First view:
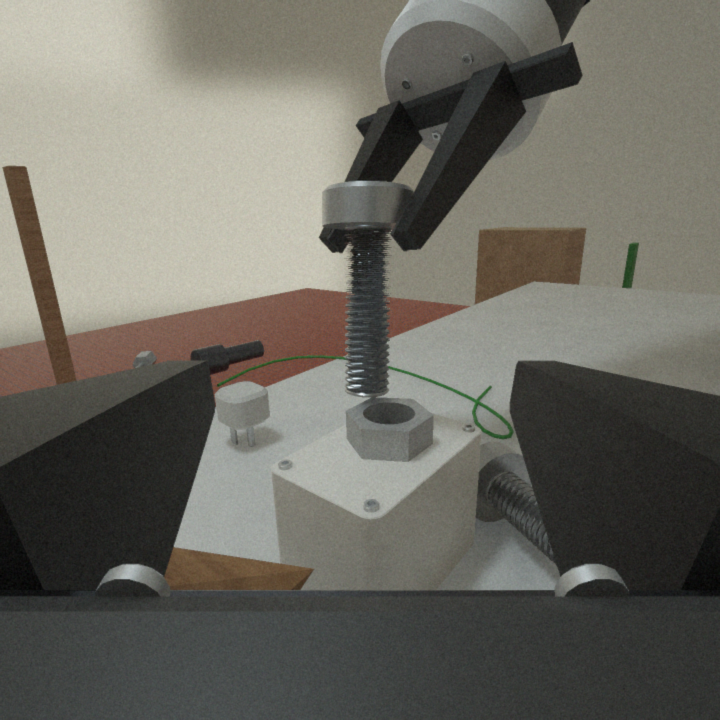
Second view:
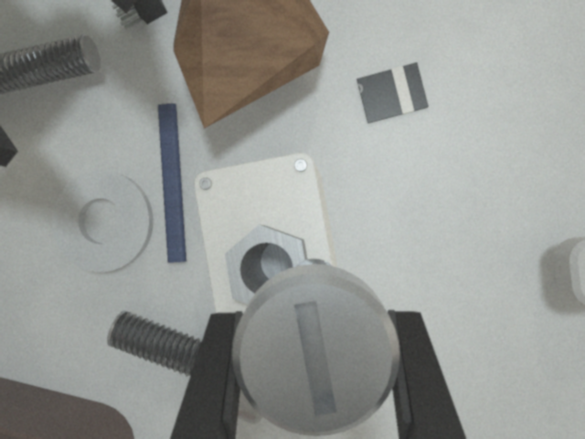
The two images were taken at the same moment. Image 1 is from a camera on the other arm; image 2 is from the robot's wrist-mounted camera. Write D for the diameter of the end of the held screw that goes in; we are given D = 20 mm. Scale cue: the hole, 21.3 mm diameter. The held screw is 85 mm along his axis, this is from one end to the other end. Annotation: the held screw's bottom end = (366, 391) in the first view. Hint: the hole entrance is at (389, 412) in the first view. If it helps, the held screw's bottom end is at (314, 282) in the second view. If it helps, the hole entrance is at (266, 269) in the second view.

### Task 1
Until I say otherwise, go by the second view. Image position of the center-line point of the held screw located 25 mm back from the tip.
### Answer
(314, 297)

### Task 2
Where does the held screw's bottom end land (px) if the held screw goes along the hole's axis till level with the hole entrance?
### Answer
(314, 282)

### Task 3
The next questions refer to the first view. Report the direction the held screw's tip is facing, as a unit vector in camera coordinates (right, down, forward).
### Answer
[-0.01, 0.98, 0.20]

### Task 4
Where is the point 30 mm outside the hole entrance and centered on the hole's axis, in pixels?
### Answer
(388, 341)

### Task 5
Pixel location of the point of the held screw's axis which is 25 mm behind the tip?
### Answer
(367, 335)

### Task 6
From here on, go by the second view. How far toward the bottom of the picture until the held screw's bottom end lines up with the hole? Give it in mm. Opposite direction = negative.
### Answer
-4.8

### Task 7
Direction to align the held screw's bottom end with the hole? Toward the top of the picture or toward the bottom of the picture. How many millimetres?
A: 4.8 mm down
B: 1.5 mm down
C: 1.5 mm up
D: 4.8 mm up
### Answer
D

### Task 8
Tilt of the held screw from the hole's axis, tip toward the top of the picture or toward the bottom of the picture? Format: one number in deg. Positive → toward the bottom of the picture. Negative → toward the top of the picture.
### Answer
-6

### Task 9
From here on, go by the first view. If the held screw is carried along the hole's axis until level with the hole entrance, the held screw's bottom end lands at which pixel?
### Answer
(366, 396)

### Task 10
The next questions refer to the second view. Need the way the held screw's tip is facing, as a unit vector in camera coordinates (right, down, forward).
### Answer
[0.04, -0.09, 1.00]

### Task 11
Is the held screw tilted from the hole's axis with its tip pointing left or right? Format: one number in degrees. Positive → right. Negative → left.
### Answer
-4

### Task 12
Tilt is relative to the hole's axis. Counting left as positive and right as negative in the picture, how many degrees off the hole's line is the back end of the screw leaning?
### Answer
-4°

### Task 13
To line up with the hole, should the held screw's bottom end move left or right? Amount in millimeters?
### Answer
Left, 19.0 mm

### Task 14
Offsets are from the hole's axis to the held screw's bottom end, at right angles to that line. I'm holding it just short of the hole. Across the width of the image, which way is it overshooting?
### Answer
To the right.

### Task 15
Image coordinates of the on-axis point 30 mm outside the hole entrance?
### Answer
(252, 276)

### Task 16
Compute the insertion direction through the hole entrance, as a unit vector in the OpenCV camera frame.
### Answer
[0.11, 0.01, 0.99]
